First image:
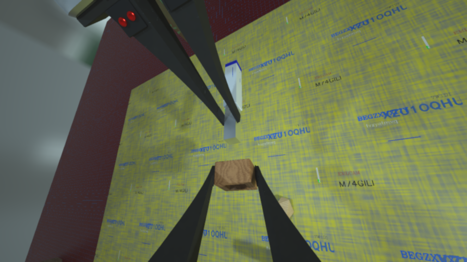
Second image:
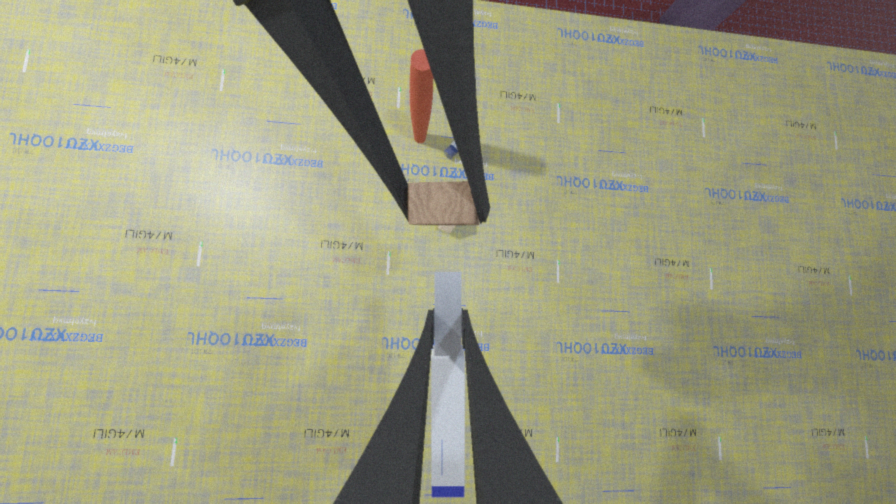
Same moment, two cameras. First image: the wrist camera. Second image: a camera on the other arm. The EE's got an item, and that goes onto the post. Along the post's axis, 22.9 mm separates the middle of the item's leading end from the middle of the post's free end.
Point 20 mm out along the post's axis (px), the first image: (232, 160)
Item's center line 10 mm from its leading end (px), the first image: (236, 176)
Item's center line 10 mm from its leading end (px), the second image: (446, 205)
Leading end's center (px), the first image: (236, 165)
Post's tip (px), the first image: (232, 141)
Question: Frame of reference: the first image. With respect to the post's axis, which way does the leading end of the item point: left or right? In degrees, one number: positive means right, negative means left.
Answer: 0
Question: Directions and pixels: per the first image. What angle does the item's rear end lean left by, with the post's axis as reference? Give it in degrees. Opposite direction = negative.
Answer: 0
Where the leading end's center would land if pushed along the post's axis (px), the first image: (236, 144)
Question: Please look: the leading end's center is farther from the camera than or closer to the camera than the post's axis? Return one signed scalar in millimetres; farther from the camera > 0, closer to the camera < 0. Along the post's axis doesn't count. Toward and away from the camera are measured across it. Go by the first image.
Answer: 7.8
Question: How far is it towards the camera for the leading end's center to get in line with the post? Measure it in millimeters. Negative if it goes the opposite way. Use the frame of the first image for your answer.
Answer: 7.8
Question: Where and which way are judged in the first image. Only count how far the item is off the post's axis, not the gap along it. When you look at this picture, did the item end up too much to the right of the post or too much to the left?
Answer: right
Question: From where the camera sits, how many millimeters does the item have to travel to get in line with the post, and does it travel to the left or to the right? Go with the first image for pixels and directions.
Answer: 4.5 mm, to the left
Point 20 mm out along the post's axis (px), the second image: (447, 230)
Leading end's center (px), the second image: (446, 225)
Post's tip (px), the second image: (447, 270)
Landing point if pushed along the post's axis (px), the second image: (446, 268)
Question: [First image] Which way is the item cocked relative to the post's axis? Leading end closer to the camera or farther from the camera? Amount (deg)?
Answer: 0 deg
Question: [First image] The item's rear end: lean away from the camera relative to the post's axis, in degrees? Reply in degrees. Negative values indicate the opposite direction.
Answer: 0
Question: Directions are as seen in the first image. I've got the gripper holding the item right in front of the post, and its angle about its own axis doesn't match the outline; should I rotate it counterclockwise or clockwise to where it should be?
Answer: Rotate it 8° counterclockwise.
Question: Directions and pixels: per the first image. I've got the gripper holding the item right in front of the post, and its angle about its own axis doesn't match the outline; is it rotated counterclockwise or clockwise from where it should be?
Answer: It's rotated 8° clockwise from where it should be.
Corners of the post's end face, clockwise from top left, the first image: (223, 139), (235, 137), (240, 142), (229, 144)
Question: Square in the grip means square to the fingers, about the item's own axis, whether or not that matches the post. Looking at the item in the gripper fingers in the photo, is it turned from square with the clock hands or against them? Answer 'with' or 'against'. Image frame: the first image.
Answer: against
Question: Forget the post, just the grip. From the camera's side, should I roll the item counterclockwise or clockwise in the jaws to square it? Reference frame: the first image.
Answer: clockwise
